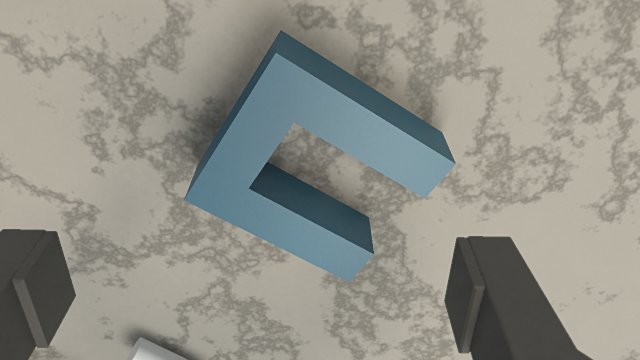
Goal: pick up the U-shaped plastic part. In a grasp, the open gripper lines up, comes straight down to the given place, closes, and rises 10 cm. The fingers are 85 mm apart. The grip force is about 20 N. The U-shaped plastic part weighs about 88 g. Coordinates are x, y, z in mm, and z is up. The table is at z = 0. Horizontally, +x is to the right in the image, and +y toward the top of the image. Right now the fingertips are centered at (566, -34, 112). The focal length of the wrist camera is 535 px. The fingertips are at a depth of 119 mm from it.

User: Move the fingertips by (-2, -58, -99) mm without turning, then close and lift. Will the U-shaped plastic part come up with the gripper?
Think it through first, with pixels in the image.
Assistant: Open fingertips: (185, 217) and (380, 220)
Their height above the table: 13 mm
Way in: clear.
The fingers overlap it by 14 mm from their tips.
Width at the pads: 51 mm
Once gripped, the pads press on it head-on.
Weight: about 88 g
Center of mass: (306, 158), 31 mm horizontally from the middle of where it's gripped
The pads can hold that.
Answer: Yes.
